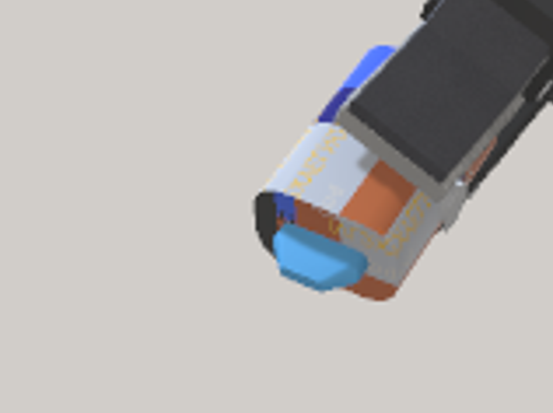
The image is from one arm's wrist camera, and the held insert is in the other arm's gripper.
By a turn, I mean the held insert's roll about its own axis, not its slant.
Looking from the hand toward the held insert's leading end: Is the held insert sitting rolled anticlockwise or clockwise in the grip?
Clockwise
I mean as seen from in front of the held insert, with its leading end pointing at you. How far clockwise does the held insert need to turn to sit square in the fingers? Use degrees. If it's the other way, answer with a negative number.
20
